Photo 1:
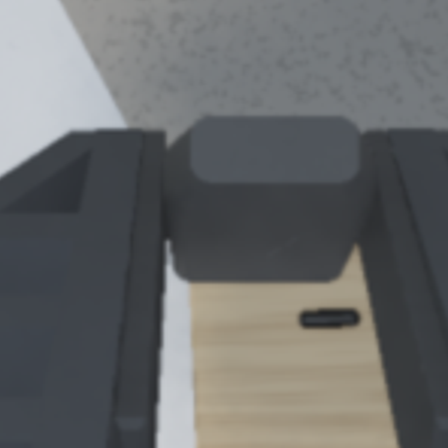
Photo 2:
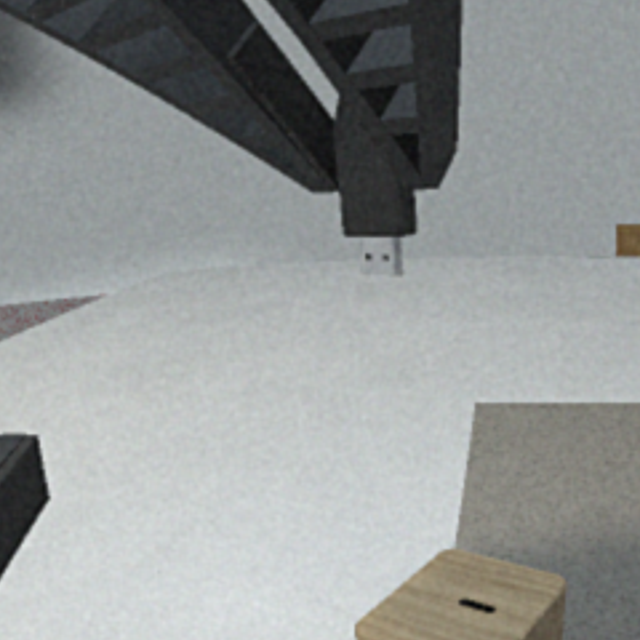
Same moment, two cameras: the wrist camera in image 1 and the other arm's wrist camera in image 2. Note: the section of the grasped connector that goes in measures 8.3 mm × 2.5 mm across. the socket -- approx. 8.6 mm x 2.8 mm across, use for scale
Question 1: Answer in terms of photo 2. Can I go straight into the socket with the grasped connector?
Not yet. Turn the grasped connector 2° counterclockwise, as seen from its tail end. Shift the grasped connector 0.0149 m right. Then guide it straight in.
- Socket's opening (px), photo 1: [329, 318]
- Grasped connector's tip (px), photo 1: [254, 269]
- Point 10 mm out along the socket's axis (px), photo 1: [336, 304]
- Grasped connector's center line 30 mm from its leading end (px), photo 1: [272, 162]
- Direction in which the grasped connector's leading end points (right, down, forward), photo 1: [0.00, 0.26, 0.97]
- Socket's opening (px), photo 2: [477, 605]
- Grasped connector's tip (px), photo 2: [382, 275]
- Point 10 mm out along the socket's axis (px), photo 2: [477, 563]
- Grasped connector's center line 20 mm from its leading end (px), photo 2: [373, 160]
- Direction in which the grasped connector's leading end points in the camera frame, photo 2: [0.08, 0.91, 0.40]
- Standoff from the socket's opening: 0.0674 m
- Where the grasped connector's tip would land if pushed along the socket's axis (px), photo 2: [404, 607]
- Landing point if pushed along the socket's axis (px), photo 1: [236, 378]
